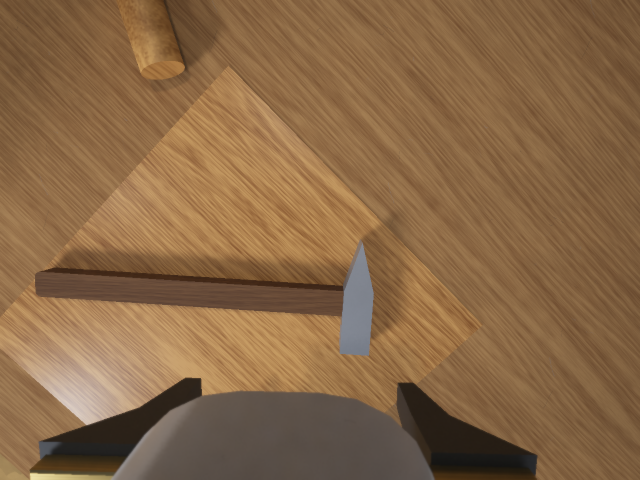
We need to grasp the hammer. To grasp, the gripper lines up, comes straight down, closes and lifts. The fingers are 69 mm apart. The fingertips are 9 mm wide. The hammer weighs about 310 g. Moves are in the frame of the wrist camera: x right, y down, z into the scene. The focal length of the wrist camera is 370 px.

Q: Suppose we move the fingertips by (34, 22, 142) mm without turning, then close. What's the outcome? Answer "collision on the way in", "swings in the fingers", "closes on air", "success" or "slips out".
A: closes on air

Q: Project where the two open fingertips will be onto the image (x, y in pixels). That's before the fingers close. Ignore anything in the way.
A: (309, 341) and (403, 343)

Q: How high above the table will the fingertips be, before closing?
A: 30 mm
